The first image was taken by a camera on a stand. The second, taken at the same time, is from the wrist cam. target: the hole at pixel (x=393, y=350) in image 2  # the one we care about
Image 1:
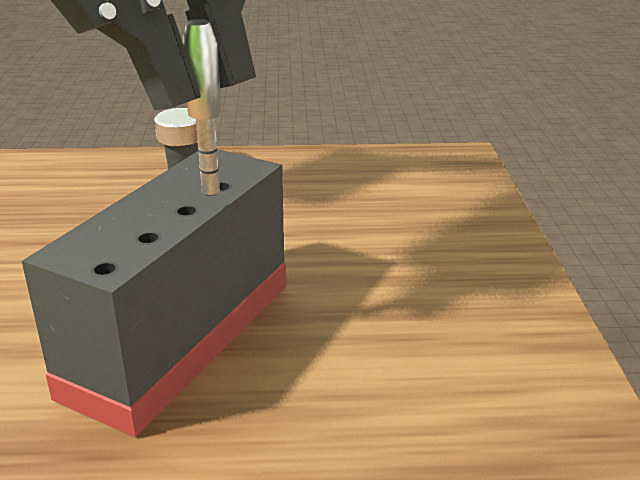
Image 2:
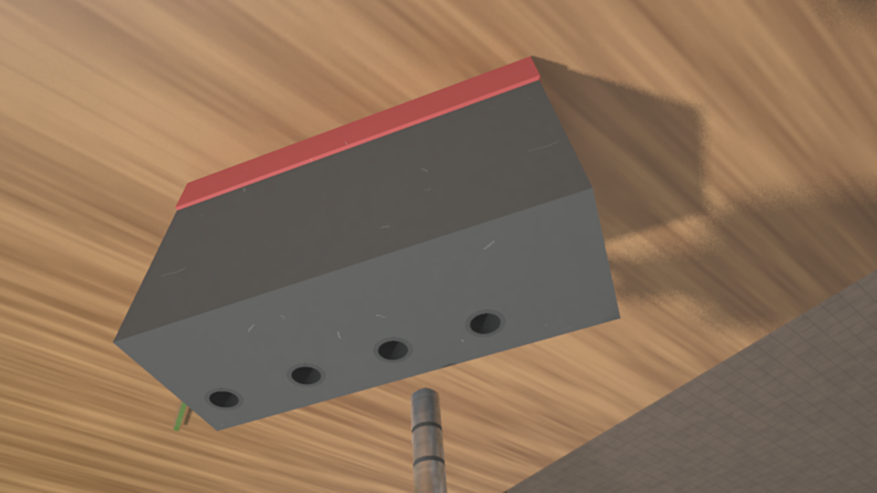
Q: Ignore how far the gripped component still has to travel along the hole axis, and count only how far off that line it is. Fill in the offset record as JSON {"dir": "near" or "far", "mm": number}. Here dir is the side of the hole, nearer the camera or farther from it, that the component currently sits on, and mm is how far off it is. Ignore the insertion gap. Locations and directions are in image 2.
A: {"dir": "far", "mm": 6.4}
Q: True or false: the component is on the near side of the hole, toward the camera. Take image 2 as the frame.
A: False
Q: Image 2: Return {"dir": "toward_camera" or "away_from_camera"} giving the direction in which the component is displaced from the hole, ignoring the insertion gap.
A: {"dir": "away_from_camera"}
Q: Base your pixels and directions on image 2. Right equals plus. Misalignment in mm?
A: 6.7 mm
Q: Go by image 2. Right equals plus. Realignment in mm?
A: -6.7 mm
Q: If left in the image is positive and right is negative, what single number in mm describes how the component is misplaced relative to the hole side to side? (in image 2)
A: -6.7 mm
